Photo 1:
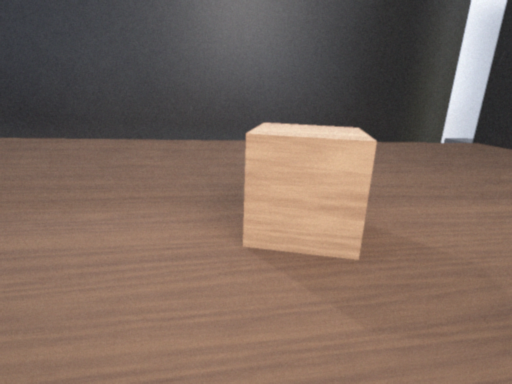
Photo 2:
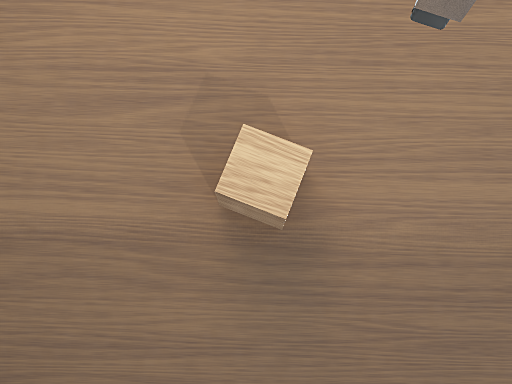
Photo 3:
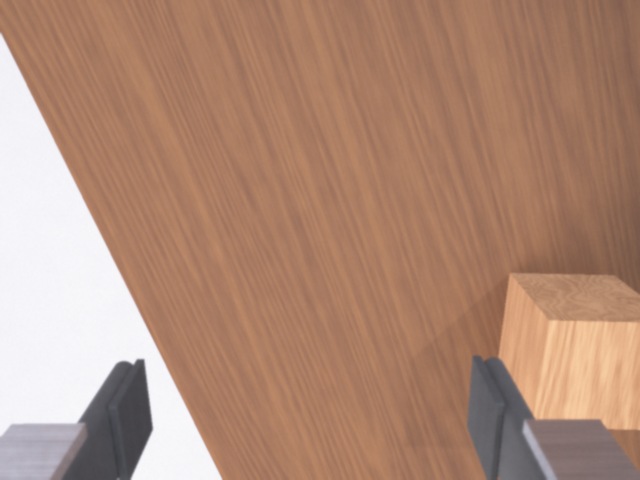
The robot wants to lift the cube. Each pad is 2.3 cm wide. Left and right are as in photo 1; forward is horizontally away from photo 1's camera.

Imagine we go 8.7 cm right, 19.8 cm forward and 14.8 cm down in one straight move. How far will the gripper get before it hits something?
About 22.3 cm
